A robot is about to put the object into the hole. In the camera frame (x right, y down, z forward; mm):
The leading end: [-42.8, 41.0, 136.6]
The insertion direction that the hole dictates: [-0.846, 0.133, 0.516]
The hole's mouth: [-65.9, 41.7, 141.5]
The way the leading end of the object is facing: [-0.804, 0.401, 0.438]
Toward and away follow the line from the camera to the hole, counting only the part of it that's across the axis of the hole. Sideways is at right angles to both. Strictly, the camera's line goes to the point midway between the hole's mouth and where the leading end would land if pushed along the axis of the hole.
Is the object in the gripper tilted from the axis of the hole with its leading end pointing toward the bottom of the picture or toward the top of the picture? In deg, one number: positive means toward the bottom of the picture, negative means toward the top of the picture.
16
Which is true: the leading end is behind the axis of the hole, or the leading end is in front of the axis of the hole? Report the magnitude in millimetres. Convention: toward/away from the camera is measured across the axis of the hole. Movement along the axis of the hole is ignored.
8.2 mm behind
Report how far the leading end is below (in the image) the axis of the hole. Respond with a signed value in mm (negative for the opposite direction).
0.0
